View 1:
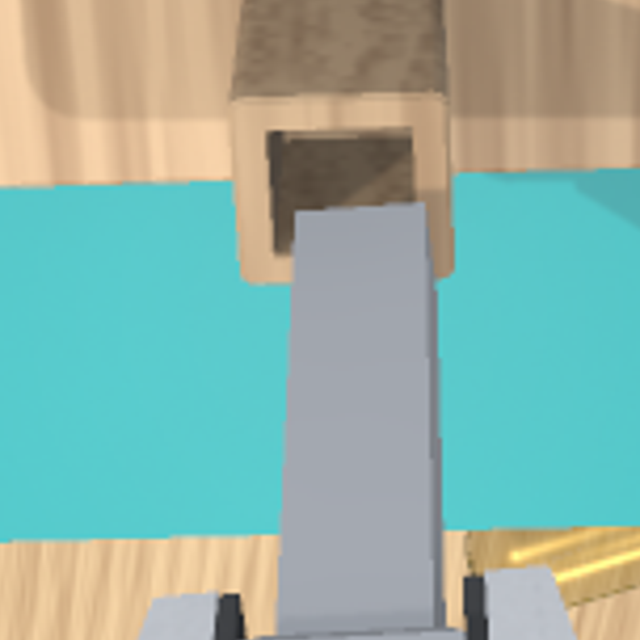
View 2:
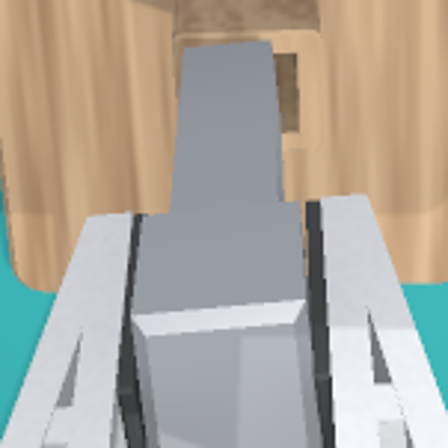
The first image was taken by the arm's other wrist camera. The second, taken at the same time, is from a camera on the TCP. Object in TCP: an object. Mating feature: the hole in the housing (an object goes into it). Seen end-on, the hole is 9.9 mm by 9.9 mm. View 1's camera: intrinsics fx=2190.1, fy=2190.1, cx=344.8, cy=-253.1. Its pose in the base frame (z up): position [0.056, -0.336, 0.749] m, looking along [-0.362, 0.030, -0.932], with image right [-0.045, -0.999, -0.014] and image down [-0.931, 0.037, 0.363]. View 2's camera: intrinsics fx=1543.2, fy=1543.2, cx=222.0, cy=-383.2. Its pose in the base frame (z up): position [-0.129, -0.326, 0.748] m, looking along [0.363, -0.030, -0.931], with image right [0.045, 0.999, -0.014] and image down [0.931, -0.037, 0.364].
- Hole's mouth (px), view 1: x=342, y=193
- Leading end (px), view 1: x=367, y=253
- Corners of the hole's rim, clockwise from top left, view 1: x=266, y=132, x=412, y=128, x=417, y=252, x=274, y=256
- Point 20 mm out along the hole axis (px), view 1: x=337, y=376
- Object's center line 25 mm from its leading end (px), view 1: x=364, y=570
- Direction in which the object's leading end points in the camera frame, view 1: [0.02, -0.55, 0.83]
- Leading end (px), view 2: x=232, y=85
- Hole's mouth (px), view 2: x=249, y=95
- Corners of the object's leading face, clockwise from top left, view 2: x=183, y=48, x=271, y=39, x=280, y=121, x=193, y=130
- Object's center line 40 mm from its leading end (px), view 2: x=228, y=330
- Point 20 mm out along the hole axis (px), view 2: x=249, y=240
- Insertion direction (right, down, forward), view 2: [0.01, -0.36, 0.93]
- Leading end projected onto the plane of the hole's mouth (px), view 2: x=232, y=69
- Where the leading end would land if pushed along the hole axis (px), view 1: x=367, y=232
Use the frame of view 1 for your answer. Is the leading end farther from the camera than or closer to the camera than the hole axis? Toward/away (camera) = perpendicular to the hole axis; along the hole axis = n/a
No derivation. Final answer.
Farther
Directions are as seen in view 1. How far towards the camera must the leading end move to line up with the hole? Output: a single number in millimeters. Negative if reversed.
3.1
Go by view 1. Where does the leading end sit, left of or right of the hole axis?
Right
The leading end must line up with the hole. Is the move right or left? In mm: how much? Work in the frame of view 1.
Left, 1.7 mm
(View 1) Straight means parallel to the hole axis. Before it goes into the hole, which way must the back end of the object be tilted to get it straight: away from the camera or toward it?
The back end must be tilted 12° toward the camera.
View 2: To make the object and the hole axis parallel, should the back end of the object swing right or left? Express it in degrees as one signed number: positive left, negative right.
0
